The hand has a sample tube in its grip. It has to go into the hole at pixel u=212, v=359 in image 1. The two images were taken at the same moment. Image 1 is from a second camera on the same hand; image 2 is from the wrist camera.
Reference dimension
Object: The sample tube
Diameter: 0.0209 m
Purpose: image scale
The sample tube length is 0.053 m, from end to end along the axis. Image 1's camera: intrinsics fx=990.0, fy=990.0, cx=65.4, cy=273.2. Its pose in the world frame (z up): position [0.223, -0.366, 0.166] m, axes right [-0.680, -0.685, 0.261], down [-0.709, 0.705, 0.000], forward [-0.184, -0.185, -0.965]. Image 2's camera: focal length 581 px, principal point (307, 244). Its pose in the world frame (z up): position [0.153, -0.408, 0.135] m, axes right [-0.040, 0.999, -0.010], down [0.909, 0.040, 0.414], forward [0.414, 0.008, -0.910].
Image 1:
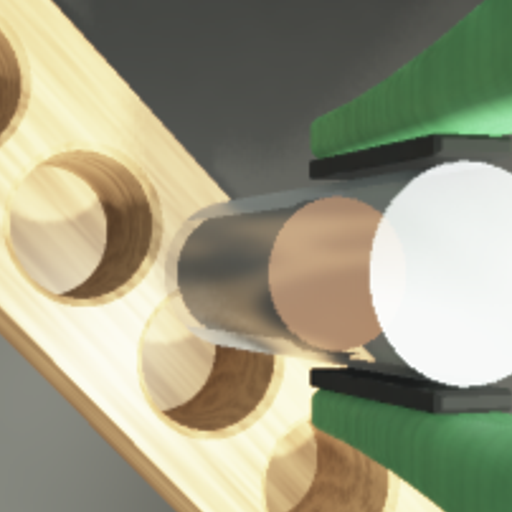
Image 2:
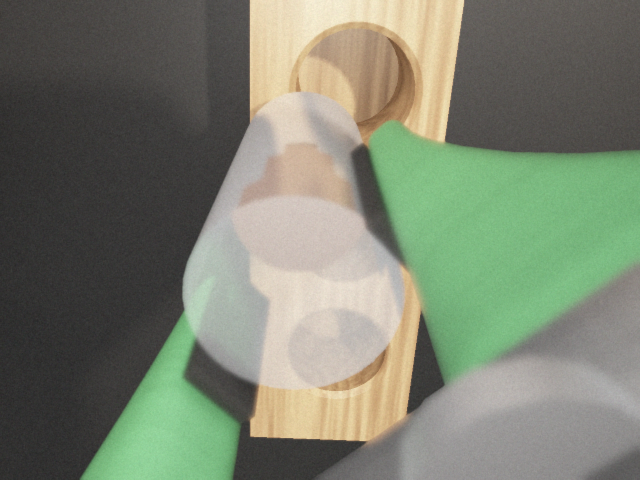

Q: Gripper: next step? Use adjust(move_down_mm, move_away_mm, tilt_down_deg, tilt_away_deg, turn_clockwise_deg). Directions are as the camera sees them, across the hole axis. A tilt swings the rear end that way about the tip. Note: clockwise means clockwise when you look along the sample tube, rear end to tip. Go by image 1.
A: adjust(12.9, 1.5, 0, 0, 0)

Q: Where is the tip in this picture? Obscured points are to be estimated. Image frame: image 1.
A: (229, 273)

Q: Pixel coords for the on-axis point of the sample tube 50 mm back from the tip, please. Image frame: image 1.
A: (450, 273)

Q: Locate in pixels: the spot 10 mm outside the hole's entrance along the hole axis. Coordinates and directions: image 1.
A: (241, 365)

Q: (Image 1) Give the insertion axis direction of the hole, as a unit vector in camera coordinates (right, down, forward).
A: [-0.26, 0.00, 0.97]

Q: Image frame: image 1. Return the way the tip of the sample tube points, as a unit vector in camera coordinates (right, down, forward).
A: [-0.26, 0.00, 0.97]

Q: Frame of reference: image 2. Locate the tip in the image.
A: (303, 150)

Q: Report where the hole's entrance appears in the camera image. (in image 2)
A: (355, 93)

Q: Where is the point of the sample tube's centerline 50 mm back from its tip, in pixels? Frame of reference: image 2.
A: (294, 285)

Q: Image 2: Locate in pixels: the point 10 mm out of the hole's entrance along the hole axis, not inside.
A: (359, 103)

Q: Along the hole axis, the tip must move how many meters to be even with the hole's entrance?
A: 0.0063 m

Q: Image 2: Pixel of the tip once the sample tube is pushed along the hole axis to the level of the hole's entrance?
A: (303, 141)

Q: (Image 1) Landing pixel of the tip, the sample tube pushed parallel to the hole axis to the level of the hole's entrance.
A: (211, 273)
